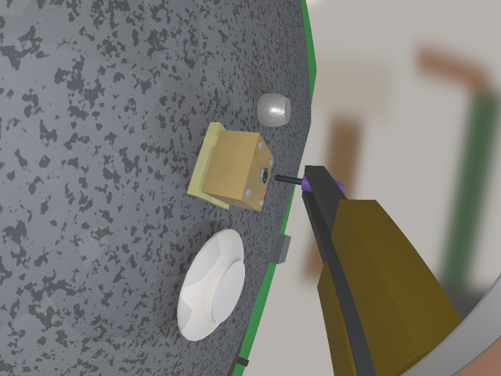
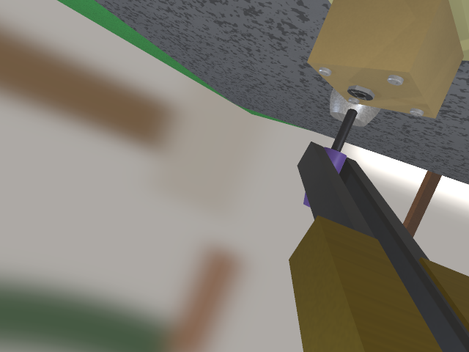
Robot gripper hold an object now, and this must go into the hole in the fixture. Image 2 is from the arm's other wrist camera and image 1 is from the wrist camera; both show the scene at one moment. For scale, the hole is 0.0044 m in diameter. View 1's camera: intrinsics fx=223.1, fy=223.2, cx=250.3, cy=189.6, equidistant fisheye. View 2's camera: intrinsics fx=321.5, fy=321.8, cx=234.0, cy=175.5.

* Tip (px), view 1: [275, 177]
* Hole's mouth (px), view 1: [265, 175]
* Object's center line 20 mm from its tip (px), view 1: [306, 182]
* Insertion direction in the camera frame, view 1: [-0.92, -0.18, 0.36]
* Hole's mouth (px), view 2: [360, 94]
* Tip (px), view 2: [353, 110]
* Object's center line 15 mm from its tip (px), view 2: [338, 144]
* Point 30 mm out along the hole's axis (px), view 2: [329, 164]
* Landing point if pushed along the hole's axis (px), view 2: [360, 94]
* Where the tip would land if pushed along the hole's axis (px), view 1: [265, 175]
